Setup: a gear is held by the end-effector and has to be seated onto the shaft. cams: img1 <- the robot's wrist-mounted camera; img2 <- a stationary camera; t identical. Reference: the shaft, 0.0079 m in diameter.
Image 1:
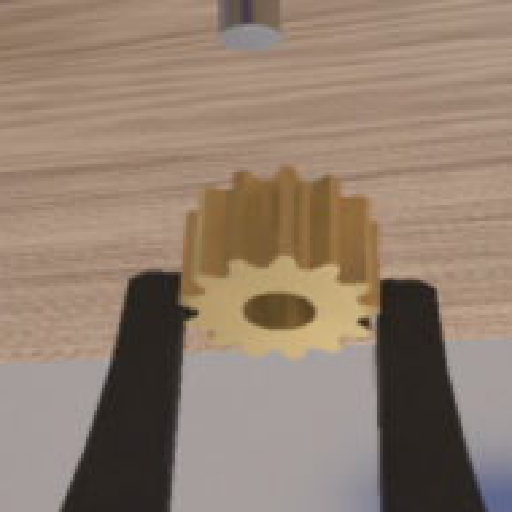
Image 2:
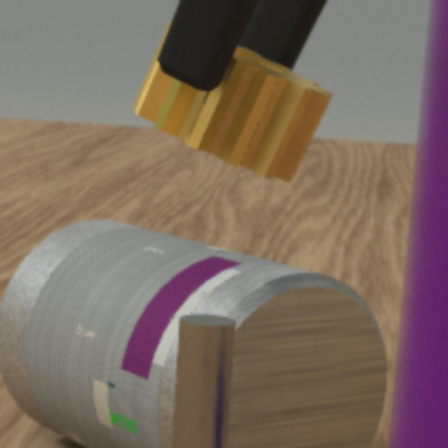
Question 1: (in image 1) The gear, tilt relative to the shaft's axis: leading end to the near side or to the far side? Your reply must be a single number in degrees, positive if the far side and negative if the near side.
21
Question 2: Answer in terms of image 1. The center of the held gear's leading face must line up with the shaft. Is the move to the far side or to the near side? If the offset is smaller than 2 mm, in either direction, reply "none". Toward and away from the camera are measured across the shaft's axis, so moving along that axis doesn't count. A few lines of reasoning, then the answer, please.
Image 1: leading end at (281, 226), shaft at (250, 38)
Image 2: leading end at (213, 143), shaft at (207, 319)
Let g be the gap along the axis, d the offset away from image 1's camera, and s the offset to the right in image 1
s ≈ 3.4 mm
In image 1 it looks 22.2 mm out along the axis: 0.91 g + 0.42 d - 0.01 s = 22.2
In image 2 it looks -0.8 mm across the axis (right is positive): -0.95 d - 0.3 s = -0.8
Solving: g = 24.5 mm, d = -0.2 mm
Answer: none
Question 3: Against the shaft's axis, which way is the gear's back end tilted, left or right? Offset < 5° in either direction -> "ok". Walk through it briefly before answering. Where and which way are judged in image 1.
Leading end at (281, 226)
10 mm back along its center line: (279, 296)
If it were straight, that would be at (283, 307)
The difference has a component of 4.2 px left
At about 8.4 px/mm, that's 4.2 / 8.4 = 0.5 mm
Its back end leans asin(0.5 / 10) = 3° that way, so its leading end points right
Answer: ok
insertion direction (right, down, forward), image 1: [-0.02, -0.99, 0.15]
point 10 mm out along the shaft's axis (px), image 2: (212, 248)
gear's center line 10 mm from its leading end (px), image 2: (245, 73)
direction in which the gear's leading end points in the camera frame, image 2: [-0.40, 0.86, 0.32]
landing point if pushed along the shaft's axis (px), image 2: (201, 324)
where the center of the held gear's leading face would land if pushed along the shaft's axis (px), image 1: (277, 37)
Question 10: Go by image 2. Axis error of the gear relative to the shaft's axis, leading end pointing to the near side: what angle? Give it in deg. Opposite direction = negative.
-4
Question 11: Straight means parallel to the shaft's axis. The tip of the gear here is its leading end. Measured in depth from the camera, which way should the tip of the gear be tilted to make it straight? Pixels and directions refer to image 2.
Toward the camera
